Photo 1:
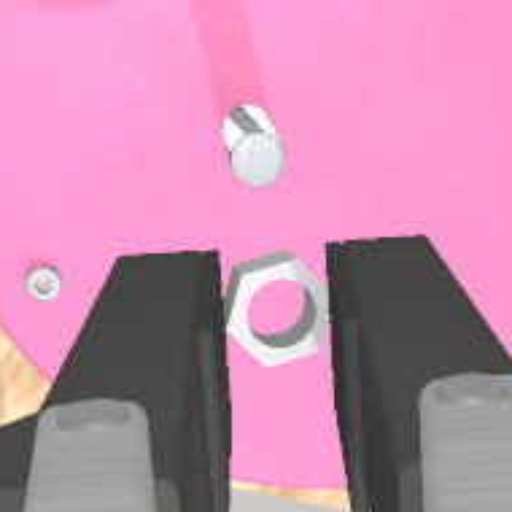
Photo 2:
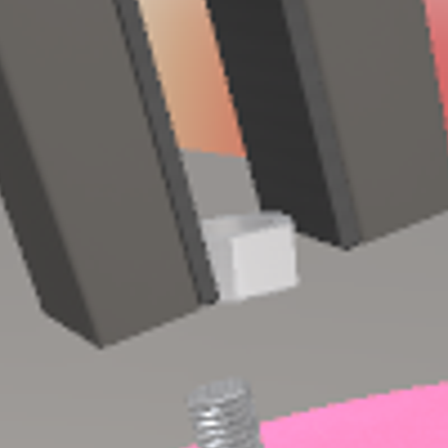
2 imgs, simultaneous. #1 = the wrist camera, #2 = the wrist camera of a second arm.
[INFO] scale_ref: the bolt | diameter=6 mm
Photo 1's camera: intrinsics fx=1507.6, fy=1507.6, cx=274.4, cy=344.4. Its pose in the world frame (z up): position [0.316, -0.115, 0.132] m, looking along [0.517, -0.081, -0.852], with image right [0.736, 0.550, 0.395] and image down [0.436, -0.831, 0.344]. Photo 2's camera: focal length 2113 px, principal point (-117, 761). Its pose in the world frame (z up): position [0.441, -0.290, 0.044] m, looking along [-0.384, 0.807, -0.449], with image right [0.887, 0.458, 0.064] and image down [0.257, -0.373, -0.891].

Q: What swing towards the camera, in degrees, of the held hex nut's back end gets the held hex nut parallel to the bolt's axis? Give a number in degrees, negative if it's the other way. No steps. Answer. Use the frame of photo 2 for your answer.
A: 3
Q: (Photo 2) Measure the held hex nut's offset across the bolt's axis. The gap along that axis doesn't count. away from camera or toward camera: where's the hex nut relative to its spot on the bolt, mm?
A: toward camera, 11.7 mm
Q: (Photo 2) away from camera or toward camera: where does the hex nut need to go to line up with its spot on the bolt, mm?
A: away from camera, 11.7 mm
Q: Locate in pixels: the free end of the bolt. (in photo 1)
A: (257, 159)
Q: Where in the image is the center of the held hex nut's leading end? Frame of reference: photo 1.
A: (271, 301)
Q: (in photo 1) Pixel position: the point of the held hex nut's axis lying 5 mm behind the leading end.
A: (281, 313)
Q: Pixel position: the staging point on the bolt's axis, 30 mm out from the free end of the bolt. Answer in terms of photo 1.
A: (276, 221)
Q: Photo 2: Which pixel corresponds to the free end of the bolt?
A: (217, 390)
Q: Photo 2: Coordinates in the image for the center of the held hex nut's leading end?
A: (237, 289)
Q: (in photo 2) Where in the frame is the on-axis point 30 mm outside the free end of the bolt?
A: (139, 51)
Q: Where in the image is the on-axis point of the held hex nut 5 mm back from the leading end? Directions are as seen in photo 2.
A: (231, 227)
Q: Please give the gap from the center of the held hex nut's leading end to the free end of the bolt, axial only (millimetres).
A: 11.4
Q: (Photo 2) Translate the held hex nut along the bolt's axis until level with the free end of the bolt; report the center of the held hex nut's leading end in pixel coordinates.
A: (266, 419)
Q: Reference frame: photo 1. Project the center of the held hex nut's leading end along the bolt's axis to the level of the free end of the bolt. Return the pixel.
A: (264, 272)
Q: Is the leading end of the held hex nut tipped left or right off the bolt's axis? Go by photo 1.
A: Left
